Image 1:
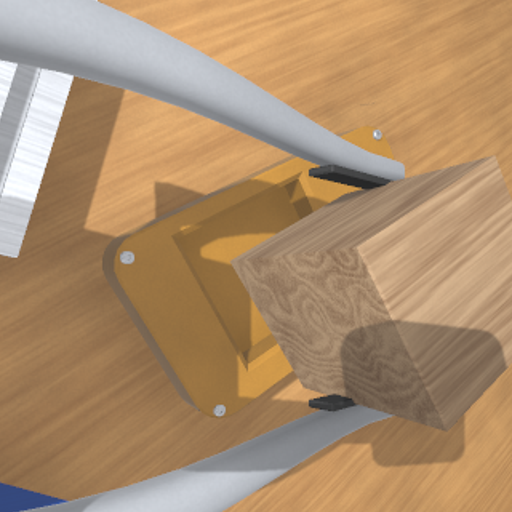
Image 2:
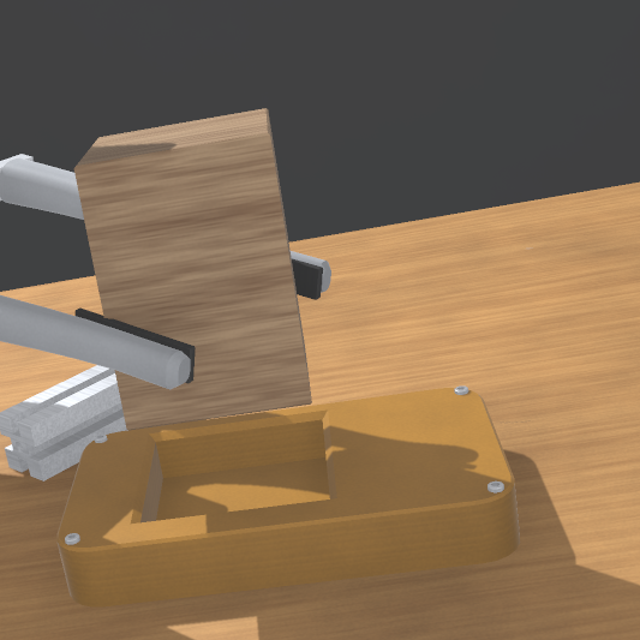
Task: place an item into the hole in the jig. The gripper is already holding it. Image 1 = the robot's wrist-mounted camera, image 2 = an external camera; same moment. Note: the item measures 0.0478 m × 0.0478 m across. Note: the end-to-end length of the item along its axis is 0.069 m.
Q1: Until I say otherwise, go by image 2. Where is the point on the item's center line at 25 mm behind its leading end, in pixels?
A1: [205, 299]

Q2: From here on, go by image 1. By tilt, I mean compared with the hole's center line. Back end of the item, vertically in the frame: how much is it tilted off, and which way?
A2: 3°, up

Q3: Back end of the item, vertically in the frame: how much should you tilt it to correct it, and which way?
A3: 3°, down

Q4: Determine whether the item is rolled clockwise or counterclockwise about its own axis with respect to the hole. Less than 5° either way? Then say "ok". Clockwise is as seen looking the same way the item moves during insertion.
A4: ok

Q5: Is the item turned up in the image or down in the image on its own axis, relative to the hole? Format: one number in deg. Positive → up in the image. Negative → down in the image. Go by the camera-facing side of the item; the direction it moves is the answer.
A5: -1

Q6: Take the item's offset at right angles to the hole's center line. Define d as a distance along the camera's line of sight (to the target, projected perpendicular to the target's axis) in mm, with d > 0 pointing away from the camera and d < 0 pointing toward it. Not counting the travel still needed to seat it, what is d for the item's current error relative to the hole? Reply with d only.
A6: 4.4

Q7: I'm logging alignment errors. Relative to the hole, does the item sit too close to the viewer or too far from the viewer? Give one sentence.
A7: It sits too far from the viewer.

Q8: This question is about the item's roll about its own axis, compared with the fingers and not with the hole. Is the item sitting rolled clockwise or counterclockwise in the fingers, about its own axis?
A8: Counterclockwise

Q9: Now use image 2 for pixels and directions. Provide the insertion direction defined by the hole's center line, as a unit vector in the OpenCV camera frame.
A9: [0.18, 0.92, 0.34]

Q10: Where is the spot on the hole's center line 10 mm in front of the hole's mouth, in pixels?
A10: [229, 432]

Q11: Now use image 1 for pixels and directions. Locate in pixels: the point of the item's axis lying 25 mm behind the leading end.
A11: [366, 288]

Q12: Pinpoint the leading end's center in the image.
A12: [324, 288]

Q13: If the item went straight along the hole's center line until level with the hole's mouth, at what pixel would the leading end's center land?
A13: [285, 284]

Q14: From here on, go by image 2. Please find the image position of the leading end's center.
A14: [221, 386]

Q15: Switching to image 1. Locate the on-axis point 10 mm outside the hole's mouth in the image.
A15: [289, 270]

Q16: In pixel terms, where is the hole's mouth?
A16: [276, 269]

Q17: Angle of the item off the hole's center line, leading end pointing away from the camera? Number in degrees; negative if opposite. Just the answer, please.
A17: 2

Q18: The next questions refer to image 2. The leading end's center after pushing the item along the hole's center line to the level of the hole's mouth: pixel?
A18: [237, 474]

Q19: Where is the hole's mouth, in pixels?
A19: [235, 463]

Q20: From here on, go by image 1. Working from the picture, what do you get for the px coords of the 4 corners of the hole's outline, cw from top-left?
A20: [179, 238], [301, 177], [352, 293], [250, 365]

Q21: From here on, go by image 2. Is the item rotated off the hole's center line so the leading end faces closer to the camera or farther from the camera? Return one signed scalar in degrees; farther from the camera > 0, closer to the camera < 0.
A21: -4
